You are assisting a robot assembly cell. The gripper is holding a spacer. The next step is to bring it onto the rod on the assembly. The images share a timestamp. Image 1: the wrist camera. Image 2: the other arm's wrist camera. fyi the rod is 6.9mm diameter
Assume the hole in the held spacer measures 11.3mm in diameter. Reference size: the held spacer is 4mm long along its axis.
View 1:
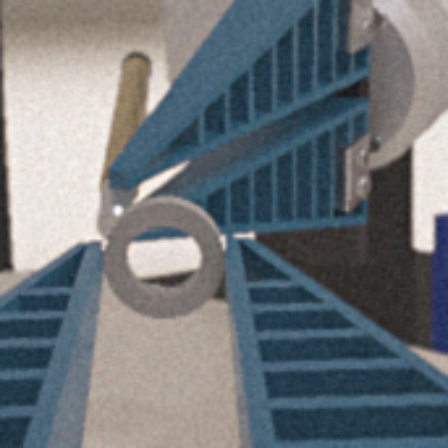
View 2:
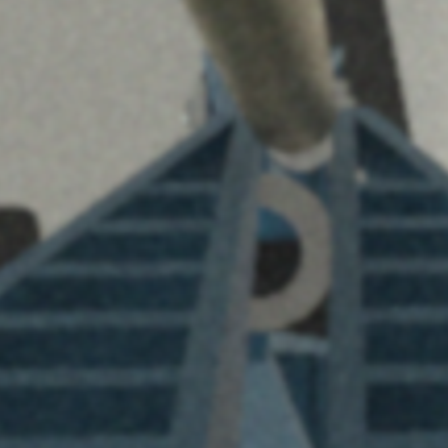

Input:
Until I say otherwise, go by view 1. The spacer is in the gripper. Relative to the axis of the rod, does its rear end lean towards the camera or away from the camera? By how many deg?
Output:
Towards, 5°
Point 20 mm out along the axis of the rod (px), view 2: (308, 159)
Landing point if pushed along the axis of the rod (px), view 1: (166, 191)
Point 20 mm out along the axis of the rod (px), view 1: (107, 269)
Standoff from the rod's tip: 0.030 m
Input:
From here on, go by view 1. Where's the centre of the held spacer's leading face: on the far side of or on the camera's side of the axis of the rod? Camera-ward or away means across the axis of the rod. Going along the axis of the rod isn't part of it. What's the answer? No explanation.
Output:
Camera's side
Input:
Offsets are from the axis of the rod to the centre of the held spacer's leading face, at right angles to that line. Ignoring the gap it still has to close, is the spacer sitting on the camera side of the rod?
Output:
Yes
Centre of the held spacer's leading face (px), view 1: (164, 253)
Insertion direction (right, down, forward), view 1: [0.01, -0.34, 0.94]
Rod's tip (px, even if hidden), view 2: (301, 138)
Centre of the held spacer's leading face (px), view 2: (257, 251)
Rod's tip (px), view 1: (113, 226)
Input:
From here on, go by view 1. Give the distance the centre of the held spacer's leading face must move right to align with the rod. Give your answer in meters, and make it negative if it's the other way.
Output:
-0.009
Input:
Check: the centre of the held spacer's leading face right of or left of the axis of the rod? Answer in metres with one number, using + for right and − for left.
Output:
0.009
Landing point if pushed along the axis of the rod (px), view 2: (239, 233)
